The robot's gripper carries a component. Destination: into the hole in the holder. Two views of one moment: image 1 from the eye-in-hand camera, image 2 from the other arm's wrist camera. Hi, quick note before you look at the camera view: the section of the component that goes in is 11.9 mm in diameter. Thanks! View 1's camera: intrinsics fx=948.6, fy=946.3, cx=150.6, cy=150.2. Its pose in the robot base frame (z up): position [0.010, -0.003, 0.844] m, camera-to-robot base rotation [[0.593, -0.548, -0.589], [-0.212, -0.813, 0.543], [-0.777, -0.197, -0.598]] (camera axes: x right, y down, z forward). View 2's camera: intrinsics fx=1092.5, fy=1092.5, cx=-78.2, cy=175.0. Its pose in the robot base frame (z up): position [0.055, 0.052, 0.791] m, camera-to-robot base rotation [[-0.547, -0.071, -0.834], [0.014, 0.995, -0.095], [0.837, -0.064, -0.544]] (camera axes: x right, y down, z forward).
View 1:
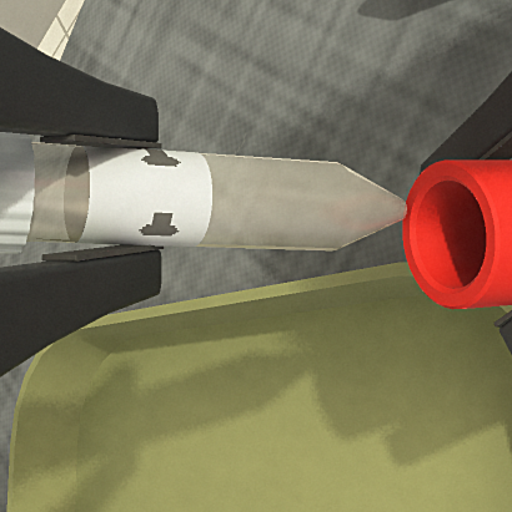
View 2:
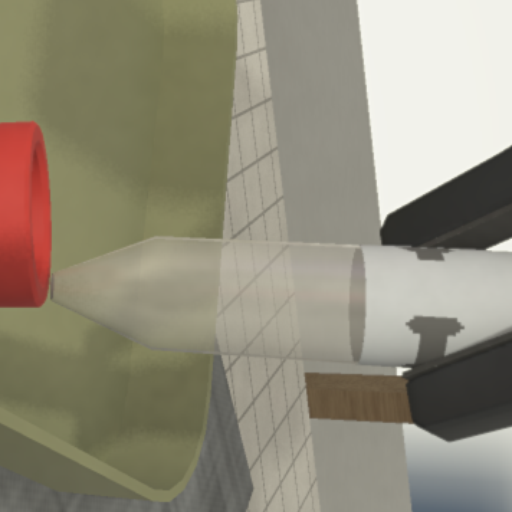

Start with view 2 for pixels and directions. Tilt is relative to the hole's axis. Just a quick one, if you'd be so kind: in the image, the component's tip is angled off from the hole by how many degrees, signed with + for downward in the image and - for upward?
-4°

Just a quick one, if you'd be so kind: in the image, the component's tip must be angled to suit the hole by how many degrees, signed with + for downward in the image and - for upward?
+4°

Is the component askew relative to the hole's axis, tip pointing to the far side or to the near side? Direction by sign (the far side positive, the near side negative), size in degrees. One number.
1

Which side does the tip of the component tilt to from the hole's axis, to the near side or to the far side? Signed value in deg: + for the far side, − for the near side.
1

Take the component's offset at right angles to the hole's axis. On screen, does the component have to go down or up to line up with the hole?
Up

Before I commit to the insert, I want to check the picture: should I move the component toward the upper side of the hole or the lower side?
Move it toward the upper side in the picture.

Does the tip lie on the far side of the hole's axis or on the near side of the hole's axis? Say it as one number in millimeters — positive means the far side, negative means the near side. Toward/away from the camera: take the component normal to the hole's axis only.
5.7

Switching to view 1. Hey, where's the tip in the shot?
(400, 209)

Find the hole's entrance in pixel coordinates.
(445, 234)

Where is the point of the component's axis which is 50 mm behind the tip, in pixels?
(44, 192)

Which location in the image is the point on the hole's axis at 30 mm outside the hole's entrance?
(235, 243)

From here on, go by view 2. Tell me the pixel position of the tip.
(52, 286)

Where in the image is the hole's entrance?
(41, 213)

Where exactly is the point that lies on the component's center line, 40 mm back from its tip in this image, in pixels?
(458, 310)

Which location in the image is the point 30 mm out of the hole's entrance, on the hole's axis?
(351, 205)

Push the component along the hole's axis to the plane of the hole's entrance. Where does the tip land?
(49, 286)

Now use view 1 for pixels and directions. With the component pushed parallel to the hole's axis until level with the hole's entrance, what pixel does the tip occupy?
(402, 209)
